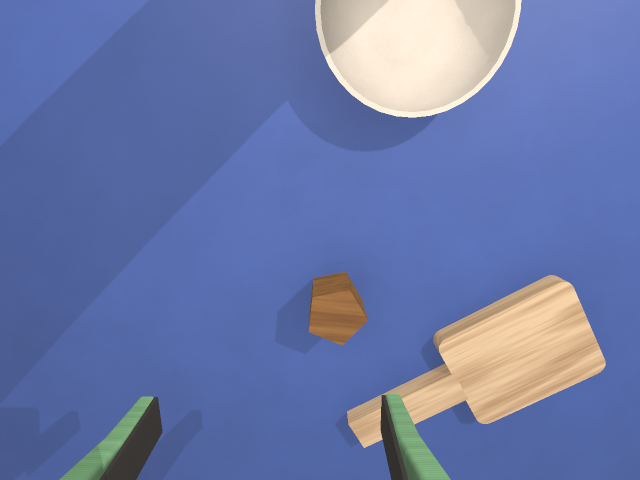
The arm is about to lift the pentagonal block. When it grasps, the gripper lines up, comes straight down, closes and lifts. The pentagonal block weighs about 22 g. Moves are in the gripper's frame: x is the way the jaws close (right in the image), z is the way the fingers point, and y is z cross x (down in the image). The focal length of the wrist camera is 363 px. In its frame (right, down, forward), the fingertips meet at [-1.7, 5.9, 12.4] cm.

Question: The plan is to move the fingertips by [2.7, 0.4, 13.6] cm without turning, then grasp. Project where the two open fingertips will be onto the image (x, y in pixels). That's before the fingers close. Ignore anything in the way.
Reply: [281, 282] and [387, 281]

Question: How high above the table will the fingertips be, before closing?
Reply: 1.2 cm

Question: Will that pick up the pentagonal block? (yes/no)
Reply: yes
